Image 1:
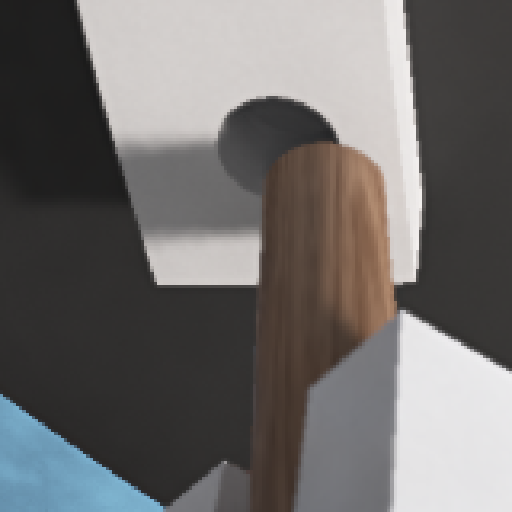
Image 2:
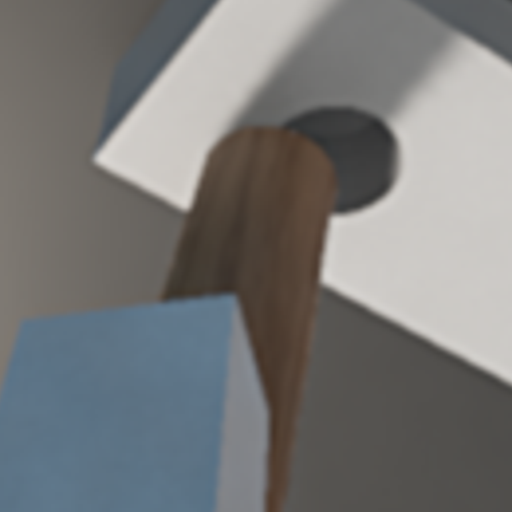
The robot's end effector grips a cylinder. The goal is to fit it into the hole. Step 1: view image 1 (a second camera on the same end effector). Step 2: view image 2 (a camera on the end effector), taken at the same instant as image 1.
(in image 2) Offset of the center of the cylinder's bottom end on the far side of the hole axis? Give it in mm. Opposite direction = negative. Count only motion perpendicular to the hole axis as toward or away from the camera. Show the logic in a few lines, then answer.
Image 2: tip at (268, 179), hole at (334, 163)
Image 1: tip at (324, 190), hole at (278, 150)
Let g be the gap along the axis, d the offset away from image 2's camera, and s the offset to the right in image 2
s ≈ -7.3 mm
In image 2 it looks 1.3 mm out along the axis: 0.61 g + 0.79 d + 0.04 s = 1.3
In image 1 it looks 3.1 mm out along the axis: 0.59 g - 0.7 d - 0.4 s = 3.1
Solving: g = 1.4 mm, d = 0.9 mm
=> 0.9
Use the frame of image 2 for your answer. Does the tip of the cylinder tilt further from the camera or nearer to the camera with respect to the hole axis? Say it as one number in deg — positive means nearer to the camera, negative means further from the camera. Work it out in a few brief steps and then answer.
Tip at (268, 179)
10 mm back along its center line: (254, 241)
If it were straight, that would be at (268, 239)
The difference has a component of 2.0 px further from the camera
At about 7.29 px/mm, that's 2.0 / 7.29 = 0.3 mm
Its back end leans asin(0.3 / 10) = 2° that way, so its tip points nearer to the camera
=> 2
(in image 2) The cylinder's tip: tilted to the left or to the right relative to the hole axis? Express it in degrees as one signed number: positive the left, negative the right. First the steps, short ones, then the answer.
Tip at (268, 179)
10 mm back along its center line: (254, 241)
If it were straight, that would be at (268, 239)
The difference has a component of 14.5 px to the left
At about 9.6 px/mm, that's 14.5 / 9.6 = 1.5 mm
Its back end leans asin(1.5 / 10) = 9° that way, so its tip points to the right
=> -9
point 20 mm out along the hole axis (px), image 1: (249, 255)
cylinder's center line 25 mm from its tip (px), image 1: (326, 345)
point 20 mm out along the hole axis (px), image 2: (343, 288)
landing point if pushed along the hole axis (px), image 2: (268, 172)
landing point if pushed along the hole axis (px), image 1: (326, 183)
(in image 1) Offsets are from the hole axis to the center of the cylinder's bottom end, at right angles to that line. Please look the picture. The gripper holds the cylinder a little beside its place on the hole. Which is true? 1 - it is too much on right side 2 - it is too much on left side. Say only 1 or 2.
1
